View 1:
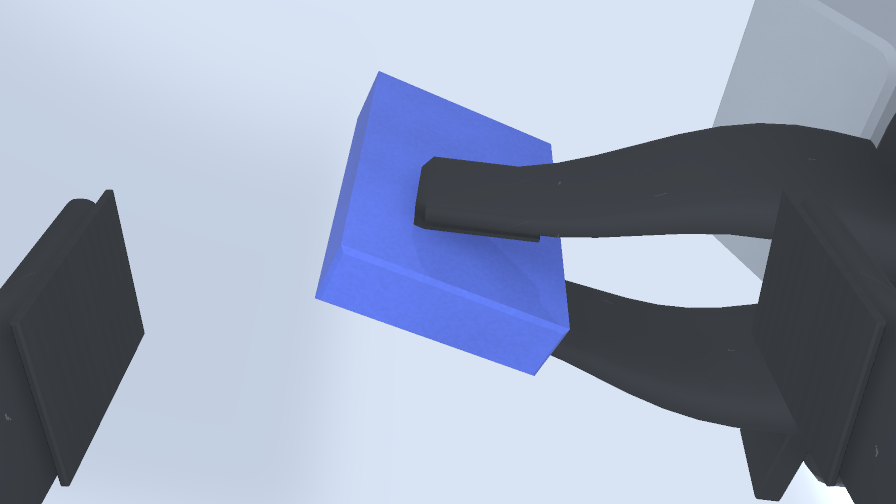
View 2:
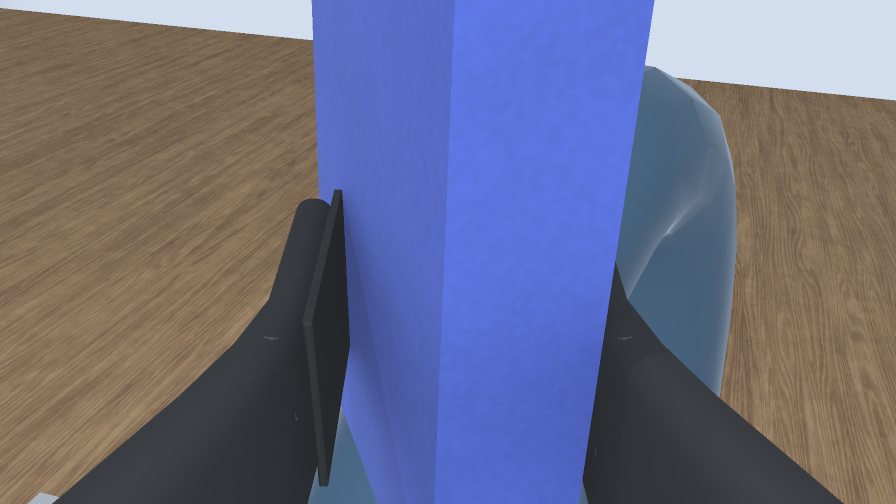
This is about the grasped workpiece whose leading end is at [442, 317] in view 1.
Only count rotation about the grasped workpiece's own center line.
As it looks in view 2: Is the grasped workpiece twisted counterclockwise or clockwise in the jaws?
counterclockwise
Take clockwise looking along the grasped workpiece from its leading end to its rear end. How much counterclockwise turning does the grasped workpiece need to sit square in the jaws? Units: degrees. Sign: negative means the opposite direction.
19
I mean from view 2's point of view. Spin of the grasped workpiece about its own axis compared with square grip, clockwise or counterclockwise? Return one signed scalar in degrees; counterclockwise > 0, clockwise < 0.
19
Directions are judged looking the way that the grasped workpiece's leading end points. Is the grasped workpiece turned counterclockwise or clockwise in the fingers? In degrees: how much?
counterclockwise, 19°
